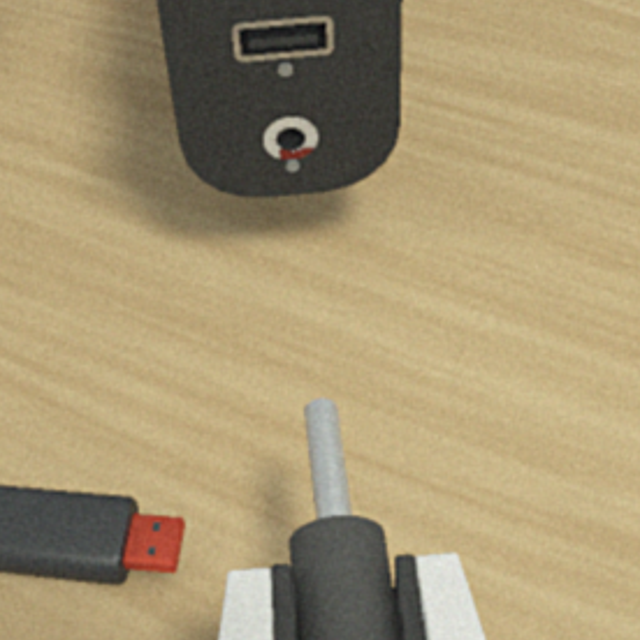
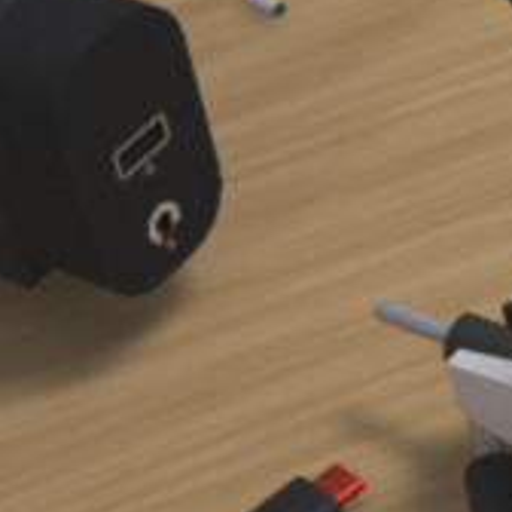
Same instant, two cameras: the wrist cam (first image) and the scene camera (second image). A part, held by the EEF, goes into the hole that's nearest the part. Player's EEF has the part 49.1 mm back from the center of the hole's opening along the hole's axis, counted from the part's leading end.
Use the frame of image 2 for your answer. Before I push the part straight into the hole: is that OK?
Yes. It's lined up and straight, so push it straight in.
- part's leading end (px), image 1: x=320, y=405
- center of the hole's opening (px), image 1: x=290, y=138
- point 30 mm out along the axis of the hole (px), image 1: x=306, y=283
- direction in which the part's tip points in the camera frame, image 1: [-0.15, -0.74, 0.65]
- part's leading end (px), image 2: x=378, y=307
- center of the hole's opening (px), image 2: x=164, y=222
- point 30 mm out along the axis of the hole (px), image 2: x=292, y=272
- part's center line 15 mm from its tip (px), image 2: x=446, y=334
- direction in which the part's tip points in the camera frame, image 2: [-0.87, -0.33, 0.38]
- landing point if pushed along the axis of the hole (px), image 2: x=164, y=224
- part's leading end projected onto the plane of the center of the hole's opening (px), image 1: x=291, y=141
